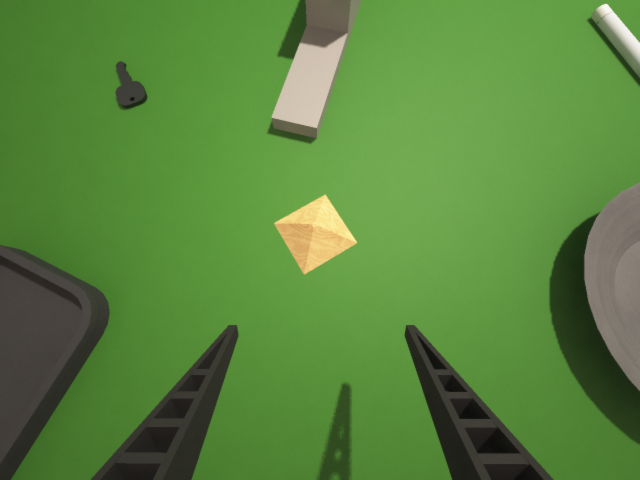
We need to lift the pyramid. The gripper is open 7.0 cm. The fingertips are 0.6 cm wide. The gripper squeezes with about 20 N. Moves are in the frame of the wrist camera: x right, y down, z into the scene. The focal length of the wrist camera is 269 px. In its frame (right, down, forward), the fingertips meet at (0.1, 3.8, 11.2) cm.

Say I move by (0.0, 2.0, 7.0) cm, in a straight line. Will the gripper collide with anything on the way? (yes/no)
yes
